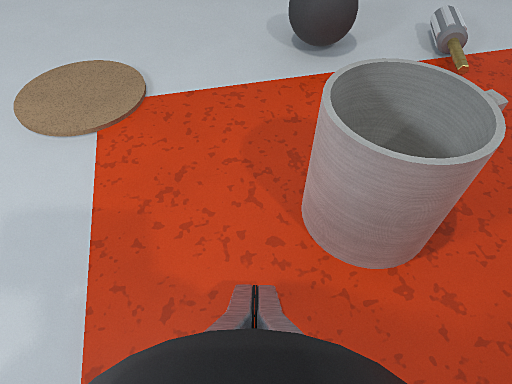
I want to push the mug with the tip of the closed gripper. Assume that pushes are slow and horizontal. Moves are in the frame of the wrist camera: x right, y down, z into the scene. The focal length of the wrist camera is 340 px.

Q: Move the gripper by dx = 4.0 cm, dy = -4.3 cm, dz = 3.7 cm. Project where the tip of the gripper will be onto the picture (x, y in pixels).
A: [323, 204]

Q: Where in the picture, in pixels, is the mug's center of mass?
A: [387, 172]

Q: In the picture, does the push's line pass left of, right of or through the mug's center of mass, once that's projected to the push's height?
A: Left of it

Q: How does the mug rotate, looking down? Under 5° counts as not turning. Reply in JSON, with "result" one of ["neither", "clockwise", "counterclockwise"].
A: {"result": "clockwise"}

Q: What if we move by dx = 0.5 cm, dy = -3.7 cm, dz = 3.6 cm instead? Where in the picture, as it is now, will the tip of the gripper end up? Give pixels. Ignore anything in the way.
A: [263, 214]

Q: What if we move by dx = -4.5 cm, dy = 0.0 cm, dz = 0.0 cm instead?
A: [161, 296]
